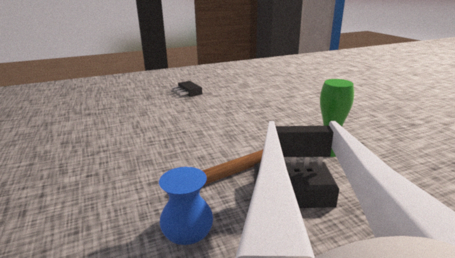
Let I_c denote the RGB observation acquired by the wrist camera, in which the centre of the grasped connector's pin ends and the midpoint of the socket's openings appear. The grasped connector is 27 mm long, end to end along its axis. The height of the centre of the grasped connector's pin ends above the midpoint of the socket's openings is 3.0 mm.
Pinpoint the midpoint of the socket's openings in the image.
(290, 170)
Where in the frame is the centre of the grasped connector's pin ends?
(299, 167)
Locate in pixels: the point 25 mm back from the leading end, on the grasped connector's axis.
(302, 131)
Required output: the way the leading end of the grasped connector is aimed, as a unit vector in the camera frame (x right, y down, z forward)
[0.03, 0.90, 0.44]
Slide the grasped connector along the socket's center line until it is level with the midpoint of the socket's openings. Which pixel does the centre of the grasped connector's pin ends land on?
(299, 172)
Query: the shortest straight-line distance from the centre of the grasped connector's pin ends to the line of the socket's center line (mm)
5.5 mm
